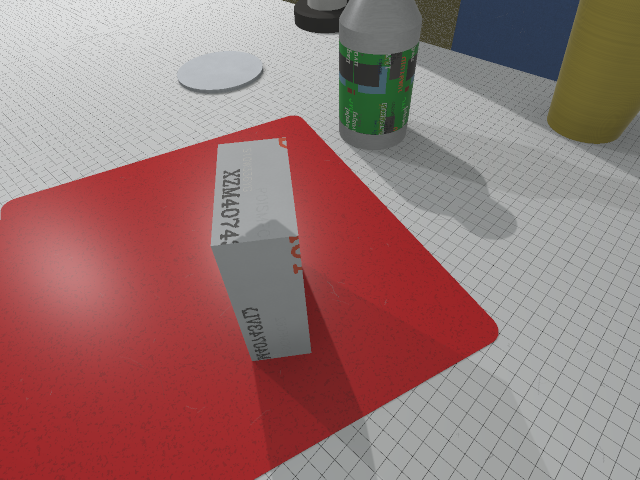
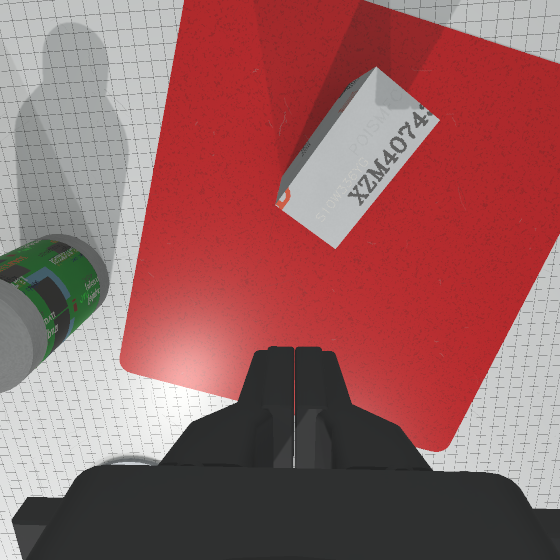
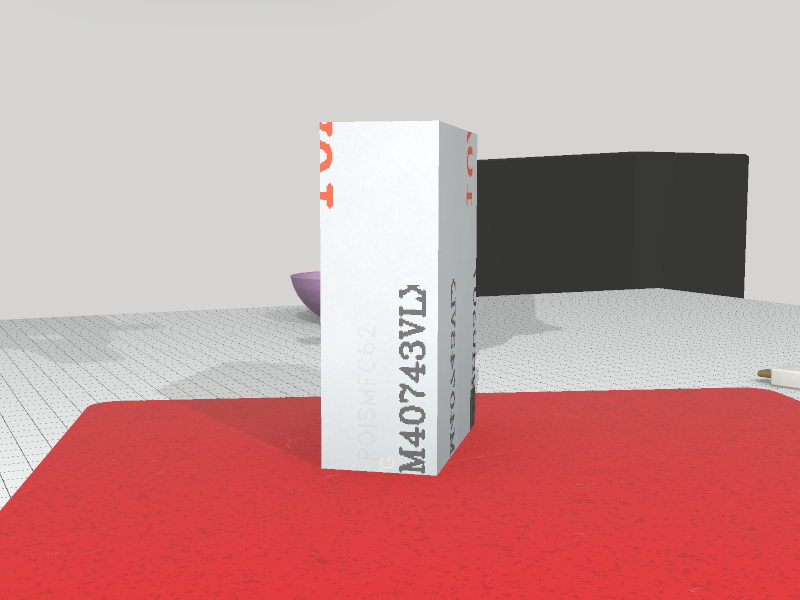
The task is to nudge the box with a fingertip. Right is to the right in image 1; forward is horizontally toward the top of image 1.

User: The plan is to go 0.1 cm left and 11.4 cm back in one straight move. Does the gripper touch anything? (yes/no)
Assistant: no
